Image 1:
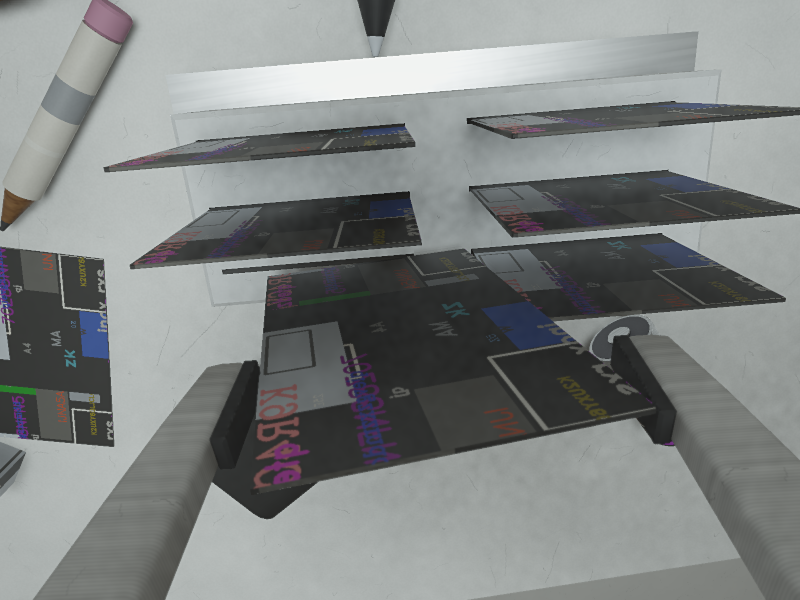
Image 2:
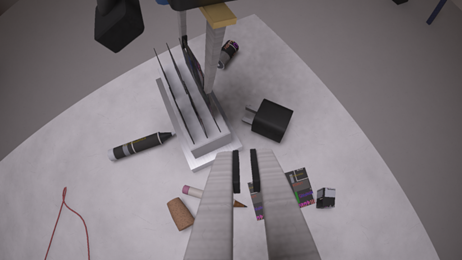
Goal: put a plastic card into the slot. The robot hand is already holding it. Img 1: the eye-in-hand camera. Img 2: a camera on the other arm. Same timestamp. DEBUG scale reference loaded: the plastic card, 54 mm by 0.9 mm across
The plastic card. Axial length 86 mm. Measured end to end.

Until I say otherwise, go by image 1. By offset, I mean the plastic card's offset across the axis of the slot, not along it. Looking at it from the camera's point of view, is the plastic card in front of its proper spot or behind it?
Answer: front
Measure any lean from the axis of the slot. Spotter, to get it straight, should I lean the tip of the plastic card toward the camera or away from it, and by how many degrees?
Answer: Toward the camera, 3°
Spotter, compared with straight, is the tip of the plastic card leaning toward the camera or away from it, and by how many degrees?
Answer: Away from the camera, 3°
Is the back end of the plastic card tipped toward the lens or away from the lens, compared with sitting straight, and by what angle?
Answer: Toward the lens, 3°
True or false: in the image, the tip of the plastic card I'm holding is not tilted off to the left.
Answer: False
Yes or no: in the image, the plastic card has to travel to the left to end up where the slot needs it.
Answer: Yes
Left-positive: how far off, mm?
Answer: -13.5 mm
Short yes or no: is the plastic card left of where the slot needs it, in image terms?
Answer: No
